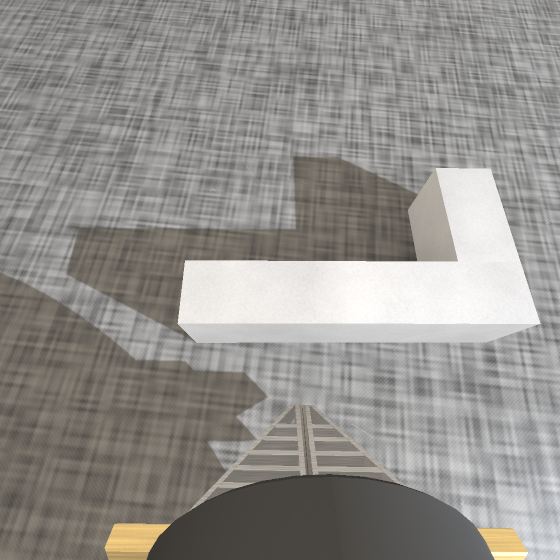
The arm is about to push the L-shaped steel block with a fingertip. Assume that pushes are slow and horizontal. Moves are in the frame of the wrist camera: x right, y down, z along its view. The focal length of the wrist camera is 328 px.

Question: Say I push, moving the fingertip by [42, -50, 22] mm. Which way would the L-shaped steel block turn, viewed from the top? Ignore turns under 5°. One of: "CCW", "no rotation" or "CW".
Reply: no rotation

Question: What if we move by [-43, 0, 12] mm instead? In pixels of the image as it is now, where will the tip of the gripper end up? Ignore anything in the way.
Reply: [199, 401]

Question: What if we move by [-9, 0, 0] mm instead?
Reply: [279, 411]
